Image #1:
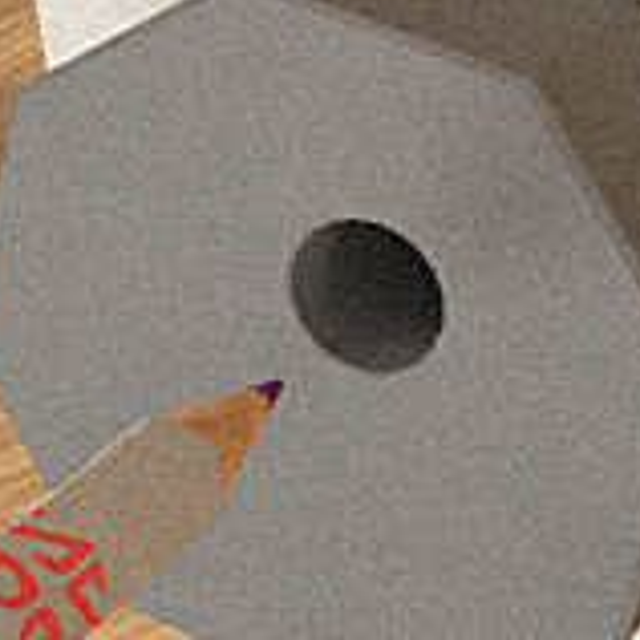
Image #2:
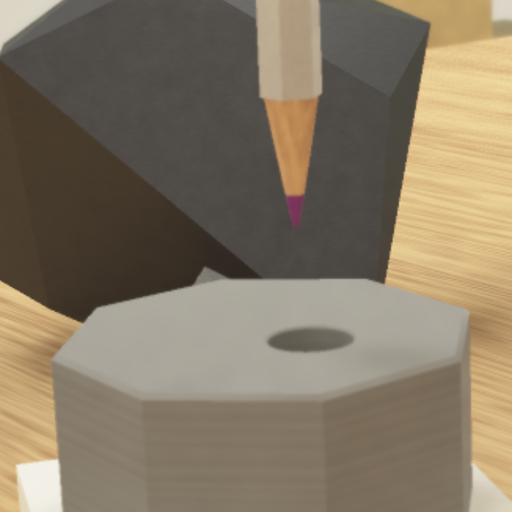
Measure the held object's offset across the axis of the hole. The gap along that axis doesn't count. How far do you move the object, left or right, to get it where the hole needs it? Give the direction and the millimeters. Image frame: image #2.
1.2 mm right
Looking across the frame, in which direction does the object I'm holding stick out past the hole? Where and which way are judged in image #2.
To the left.
